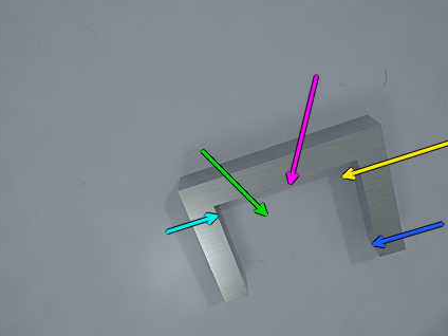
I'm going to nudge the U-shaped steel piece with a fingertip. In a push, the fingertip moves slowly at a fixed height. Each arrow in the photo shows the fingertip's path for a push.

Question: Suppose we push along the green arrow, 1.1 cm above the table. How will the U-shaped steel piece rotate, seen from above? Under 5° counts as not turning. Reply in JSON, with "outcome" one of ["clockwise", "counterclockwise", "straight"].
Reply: {"outcome": "counterclockwise"}
